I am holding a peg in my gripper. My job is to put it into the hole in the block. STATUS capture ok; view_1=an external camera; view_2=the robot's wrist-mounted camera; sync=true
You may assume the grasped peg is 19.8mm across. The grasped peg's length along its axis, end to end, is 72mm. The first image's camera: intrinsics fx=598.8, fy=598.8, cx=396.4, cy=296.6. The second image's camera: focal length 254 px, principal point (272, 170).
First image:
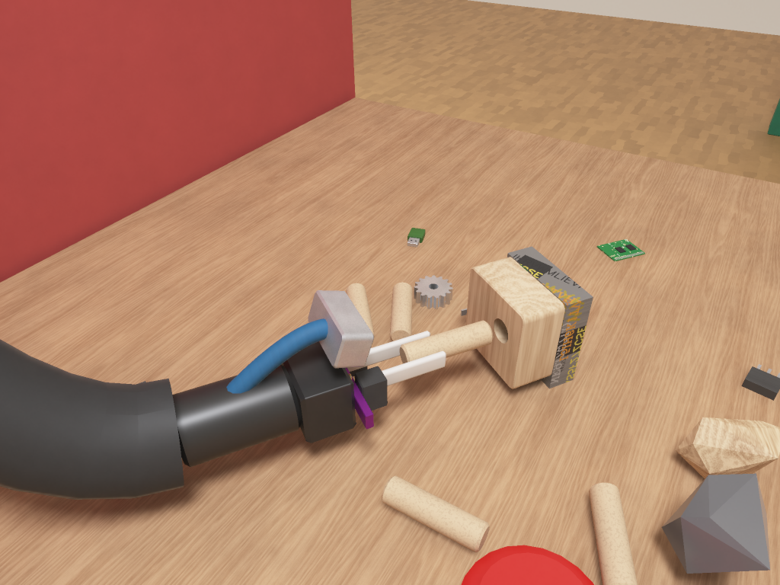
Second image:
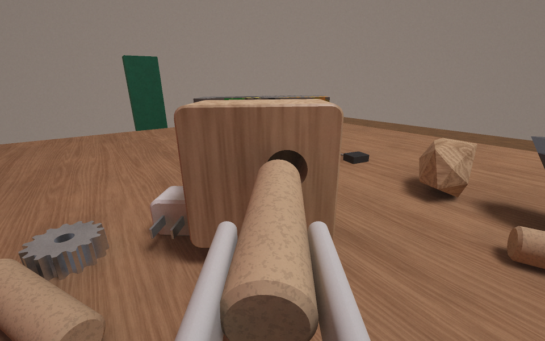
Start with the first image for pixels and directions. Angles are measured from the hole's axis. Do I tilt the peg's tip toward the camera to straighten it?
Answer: No.
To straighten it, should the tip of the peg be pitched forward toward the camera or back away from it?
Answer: The tip should be pitched back away from the camera.
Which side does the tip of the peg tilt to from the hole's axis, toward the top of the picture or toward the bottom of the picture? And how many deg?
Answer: Down, 1°
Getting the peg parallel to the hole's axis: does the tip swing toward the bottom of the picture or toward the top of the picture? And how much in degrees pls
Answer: Up, 1°
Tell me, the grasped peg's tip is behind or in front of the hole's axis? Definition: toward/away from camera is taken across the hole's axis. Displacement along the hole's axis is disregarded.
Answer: Behind
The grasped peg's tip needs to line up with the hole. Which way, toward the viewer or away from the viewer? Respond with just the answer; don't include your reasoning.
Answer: Toward
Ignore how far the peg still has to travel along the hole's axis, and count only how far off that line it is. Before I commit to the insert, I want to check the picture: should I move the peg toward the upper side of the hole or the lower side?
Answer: Move it toward the lower side in the picture.
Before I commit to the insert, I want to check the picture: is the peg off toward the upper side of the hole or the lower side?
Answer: It's off toward the upper side in the picture.
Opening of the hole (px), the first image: (500, 330)
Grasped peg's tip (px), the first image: (487, 331)
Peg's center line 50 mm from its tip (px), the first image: (430, 349)
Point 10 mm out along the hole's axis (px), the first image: (490, 334)
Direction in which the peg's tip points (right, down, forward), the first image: [0.93, -0.25, 0.28]
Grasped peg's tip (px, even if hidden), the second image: (278, 178)
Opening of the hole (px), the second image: (286, 170)
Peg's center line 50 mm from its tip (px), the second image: (272, 250)
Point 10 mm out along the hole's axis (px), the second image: (287, 177)
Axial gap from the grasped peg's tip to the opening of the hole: 9.3 mm
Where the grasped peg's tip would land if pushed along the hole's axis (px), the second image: (277, 172)
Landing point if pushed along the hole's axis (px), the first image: (497, 328)
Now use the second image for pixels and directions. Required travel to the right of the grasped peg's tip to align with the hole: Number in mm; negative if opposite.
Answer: 4.2
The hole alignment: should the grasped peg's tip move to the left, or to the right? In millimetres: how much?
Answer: Right, 4.2 mm
